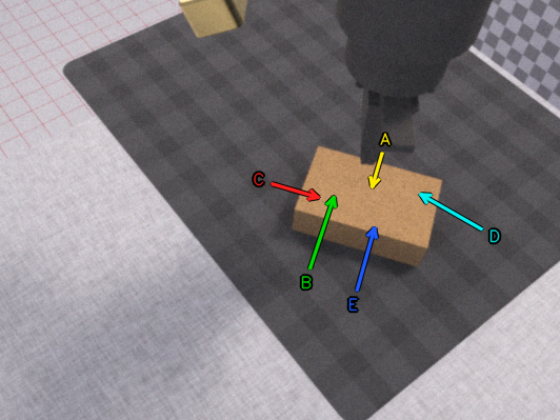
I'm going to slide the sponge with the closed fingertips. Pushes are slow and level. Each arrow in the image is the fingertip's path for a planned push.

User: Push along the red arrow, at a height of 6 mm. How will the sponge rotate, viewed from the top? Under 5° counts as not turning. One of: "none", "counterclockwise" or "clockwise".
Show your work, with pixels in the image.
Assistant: The push goes from [272, 184] to [318, 197].
In the image, it goes mostly right.
The center of mass is at [366, 204]. Projected to the push's height, it's at [365, 210].
The push's line passes through the center of mass.
Pushing right, through the center of mass, slides it with almost no turn.
Answer: none
